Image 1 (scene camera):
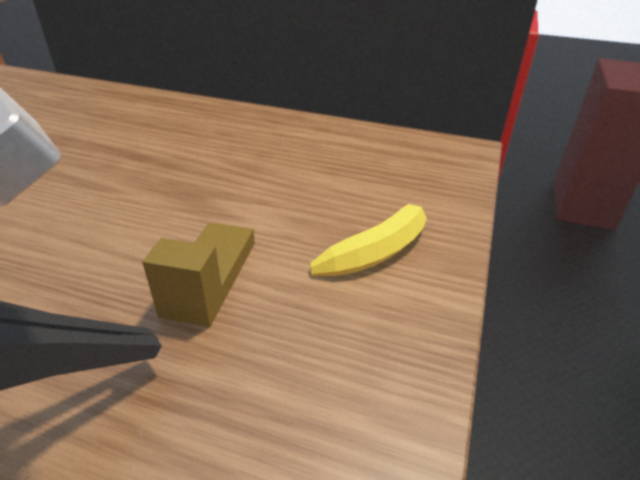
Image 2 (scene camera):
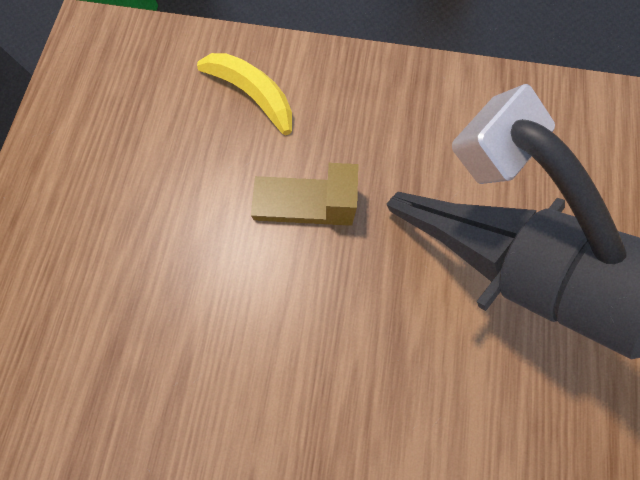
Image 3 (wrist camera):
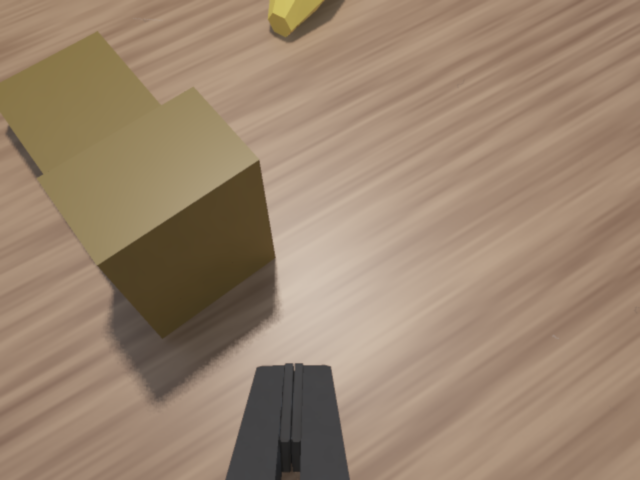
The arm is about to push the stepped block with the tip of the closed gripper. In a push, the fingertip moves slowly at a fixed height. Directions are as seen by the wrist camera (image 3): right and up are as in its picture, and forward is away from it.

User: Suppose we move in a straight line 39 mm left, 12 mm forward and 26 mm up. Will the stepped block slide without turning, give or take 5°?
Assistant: No

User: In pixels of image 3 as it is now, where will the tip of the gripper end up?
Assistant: [145, 268]

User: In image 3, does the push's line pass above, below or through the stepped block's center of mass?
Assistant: Below it

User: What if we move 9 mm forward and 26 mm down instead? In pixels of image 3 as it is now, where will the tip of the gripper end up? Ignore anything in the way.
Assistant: [296, 470]

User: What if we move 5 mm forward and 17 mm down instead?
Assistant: [295, 441]

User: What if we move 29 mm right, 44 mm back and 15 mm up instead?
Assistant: [459, 353]
